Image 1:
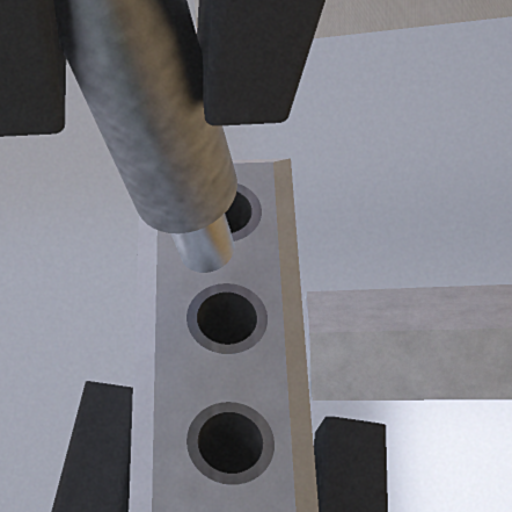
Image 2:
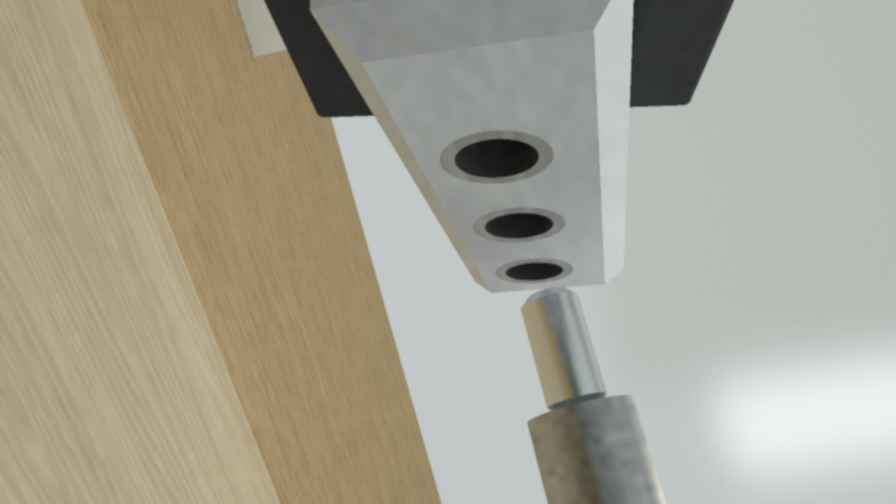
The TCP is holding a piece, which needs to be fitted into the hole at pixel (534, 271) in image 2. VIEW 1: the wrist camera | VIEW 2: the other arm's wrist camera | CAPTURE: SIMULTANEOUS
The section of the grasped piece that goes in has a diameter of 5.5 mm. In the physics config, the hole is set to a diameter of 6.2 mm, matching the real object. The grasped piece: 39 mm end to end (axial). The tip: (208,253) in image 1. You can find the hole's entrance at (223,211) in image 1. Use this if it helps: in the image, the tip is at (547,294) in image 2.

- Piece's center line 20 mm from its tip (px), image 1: (161,125)
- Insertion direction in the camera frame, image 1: [0.13, 0.50, 0.85]
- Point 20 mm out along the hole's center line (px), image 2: (545,463)
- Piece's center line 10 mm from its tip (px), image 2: (576,399)
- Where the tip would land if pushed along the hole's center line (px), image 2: (543,241)
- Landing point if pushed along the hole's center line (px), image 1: (208,280)
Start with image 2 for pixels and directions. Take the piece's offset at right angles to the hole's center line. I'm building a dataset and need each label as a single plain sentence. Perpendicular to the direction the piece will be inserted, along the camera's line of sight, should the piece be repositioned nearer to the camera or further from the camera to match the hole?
It should be repositioned further from the camera.
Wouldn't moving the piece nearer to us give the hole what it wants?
No
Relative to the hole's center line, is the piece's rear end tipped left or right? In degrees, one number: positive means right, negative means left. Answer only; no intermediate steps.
12
